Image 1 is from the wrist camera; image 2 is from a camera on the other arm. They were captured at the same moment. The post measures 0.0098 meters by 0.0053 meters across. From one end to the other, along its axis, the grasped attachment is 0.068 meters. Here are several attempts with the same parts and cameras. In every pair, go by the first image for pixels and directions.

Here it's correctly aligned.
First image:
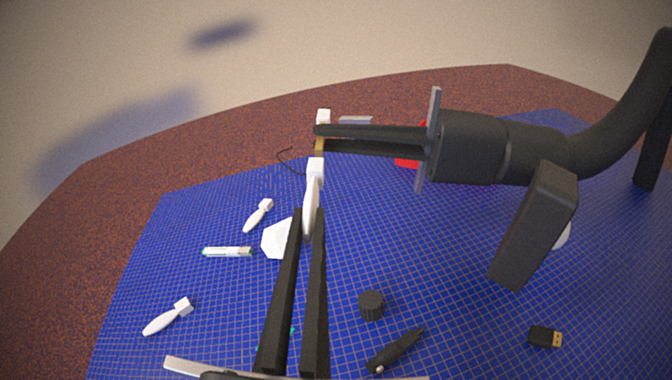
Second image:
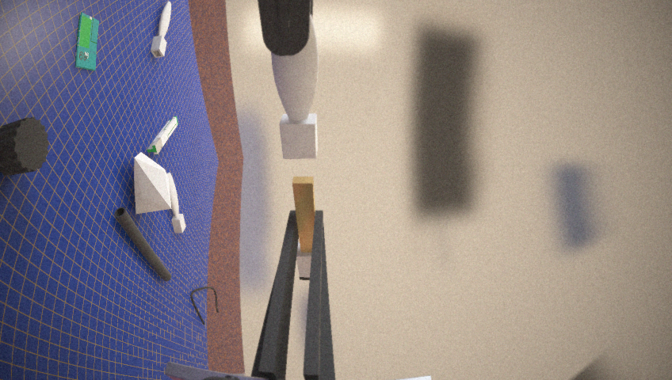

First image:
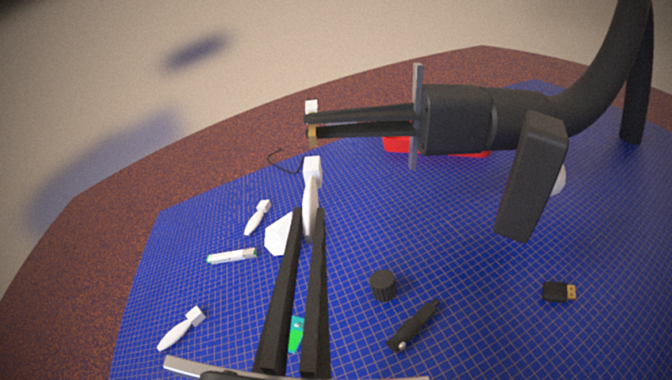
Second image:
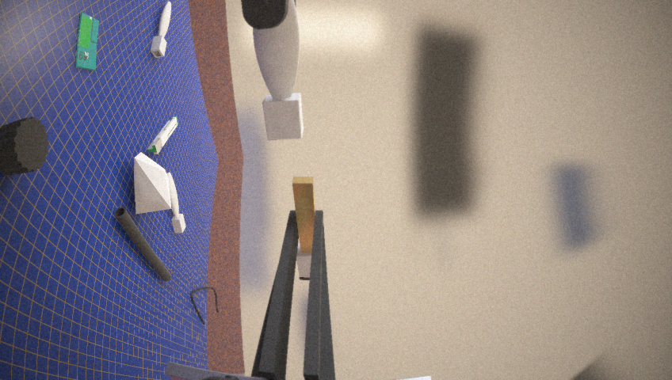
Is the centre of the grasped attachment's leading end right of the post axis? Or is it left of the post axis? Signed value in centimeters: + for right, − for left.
0.03

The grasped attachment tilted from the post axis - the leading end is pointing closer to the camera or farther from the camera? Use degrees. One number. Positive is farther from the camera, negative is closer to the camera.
-2.0

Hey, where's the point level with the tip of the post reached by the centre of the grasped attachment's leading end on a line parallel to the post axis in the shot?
[313, 148]

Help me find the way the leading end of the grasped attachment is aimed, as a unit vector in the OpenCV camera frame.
[-0.02, -0.62, 0.78]

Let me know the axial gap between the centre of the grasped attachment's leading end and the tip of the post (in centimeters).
2.45 cm

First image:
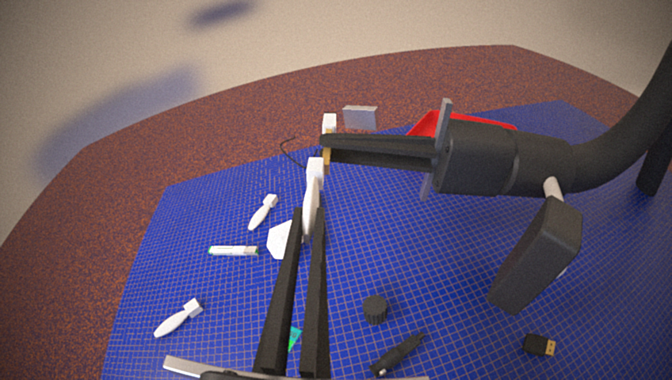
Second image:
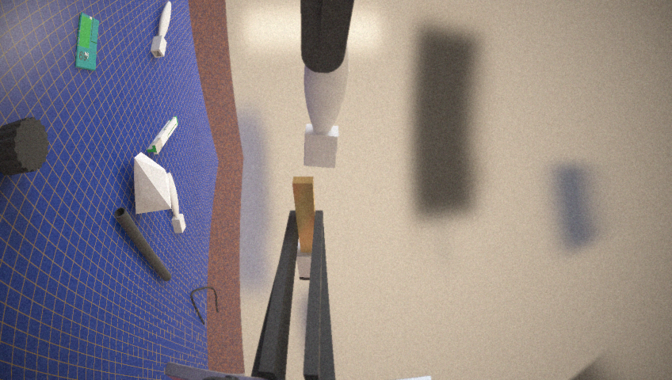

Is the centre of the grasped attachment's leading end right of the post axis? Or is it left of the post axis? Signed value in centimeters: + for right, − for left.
-0.63

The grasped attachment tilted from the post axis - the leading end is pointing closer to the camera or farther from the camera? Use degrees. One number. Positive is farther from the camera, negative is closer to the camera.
4.7

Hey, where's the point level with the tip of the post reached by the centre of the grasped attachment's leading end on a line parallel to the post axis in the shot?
[317, 160]

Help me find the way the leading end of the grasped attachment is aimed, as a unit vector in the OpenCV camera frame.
[0.02, -0.60, 0.80]

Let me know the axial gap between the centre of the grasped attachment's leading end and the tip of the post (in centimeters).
0.70 cm
